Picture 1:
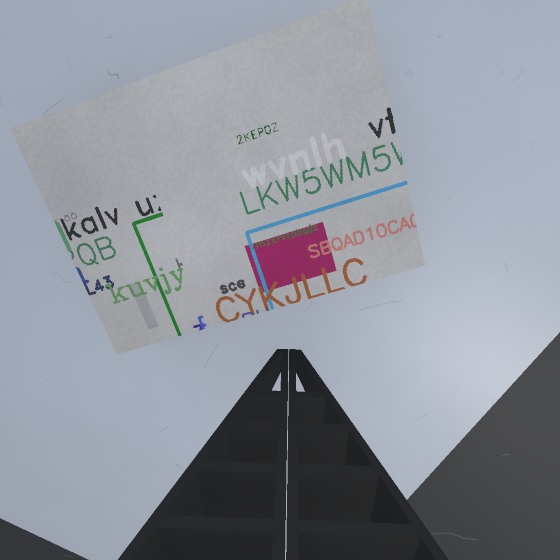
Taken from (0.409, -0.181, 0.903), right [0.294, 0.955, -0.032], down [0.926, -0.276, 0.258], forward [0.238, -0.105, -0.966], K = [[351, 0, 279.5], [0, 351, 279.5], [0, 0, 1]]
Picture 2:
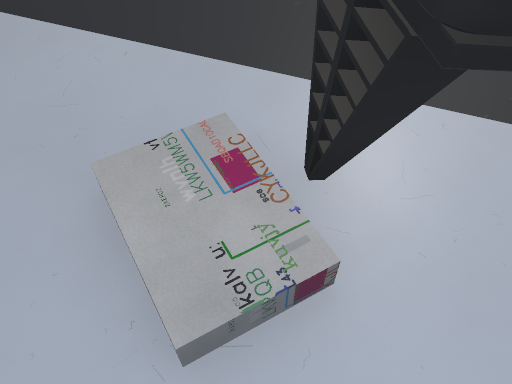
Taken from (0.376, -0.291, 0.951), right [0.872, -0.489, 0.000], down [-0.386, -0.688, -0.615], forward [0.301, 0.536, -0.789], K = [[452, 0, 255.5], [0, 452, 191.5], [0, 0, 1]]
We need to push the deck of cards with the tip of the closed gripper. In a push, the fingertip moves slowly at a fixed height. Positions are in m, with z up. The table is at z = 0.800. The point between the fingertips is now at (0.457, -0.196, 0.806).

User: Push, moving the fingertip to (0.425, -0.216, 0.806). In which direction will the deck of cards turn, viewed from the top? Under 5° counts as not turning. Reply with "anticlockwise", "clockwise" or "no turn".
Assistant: clockwise
